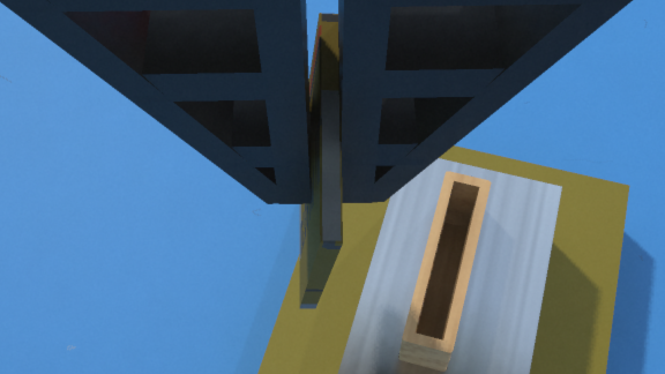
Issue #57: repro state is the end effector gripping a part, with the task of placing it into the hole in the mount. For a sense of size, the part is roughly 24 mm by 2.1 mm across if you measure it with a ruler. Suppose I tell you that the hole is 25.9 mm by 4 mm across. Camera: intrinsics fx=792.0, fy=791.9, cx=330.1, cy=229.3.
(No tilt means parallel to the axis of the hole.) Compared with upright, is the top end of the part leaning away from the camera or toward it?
toward
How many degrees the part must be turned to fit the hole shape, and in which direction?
17° clockwise
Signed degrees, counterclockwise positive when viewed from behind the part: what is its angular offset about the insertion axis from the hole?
+17
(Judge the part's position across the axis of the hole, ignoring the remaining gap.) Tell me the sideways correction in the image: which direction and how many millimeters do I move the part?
Right, 20 mm
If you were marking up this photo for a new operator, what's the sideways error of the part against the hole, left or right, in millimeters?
Left, 20 mm
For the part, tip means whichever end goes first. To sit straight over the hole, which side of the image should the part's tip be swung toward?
Right
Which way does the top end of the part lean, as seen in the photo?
Right
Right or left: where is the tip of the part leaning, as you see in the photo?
left
